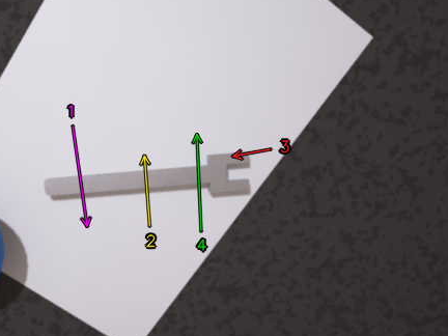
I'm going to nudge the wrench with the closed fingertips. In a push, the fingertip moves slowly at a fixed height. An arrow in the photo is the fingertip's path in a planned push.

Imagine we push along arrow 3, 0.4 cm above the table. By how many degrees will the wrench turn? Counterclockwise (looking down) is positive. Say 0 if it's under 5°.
0
